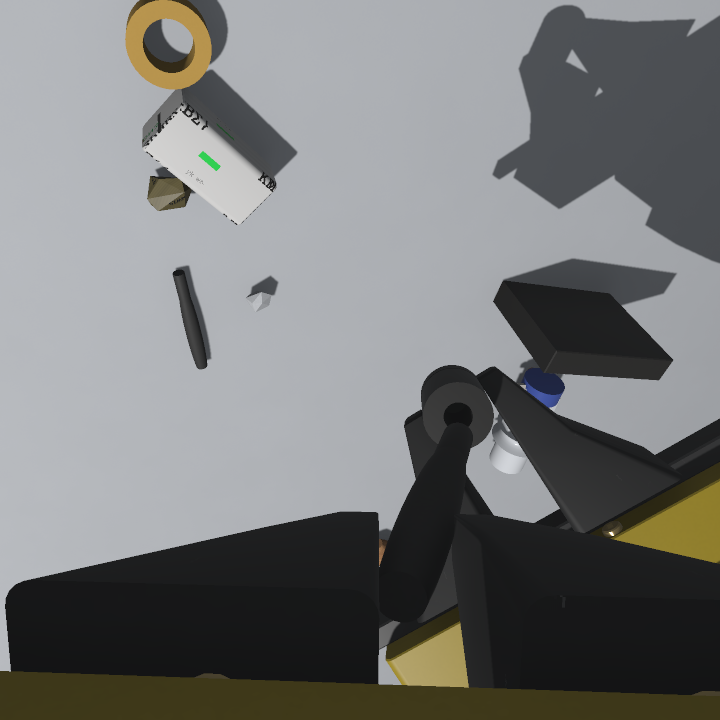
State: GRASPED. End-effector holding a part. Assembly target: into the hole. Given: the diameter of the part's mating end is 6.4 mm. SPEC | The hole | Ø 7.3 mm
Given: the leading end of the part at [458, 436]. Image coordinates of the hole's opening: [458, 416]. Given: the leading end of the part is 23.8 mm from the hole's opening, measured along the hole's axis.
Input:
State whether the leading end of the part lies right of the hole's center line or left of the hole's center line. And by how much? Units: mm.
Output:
1.3 mm left

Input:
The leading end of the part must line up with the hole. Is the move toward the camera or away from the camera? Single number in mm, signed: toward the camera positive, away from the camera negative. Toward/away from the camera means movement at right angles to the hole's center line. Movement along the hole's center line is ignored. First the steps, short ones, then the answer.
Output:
Tip at [458, 436], hole at [458, 416]
Gap along the axis ≈ 23.8 mm
Pushed straight in, it lands at [450, 408]
Its miss has a component of 9.6 px toward the camera
Scale that way ≈ 3.9 px/mm
Offset = 9.6 / 3.9 = 2.5 mm
So: -2.5

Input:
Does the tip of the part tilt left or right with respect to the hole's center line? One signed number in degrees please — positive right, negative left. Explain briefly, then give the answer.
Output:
Tip at [458, 436]
50 mm back along its center line: [420, 539]
If it were straight, that would be at [487, 544]
The difference has a component of 62.8 px left
At about 7.29 px/mm, that's 62.8 / 7.29 = 8.6 mm
Its back end leans asin(8.6 / 50) = 10° that way, so its tip points right
So: 10

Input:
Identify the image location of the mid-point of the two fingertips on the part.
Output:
[415, 535]

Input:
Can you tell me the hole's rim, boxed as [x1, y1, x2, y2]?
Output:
[443, 402, 472, 430]

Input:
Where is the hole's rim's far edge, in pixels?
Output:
[462, 430]

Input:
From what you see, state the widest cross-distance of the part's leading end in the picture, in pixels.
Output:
30

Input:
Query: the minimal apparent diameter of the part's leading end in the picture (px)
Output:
28

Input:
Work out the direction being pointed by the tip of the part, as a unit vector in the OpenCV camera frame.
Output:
[0.26, -0.17, 0.95]

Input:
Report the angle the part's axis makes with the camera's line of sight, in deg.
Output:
18

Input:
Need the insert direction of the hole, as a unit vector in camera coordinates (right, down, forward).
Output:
[0.08, -0.17, 0.98]

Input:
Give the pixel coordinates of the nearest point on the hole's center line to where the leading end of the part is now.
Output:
[467, 445]

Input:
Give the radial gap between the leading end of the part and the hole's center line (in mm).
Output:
2.8

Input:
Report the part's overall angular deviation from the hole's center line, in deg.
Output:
10
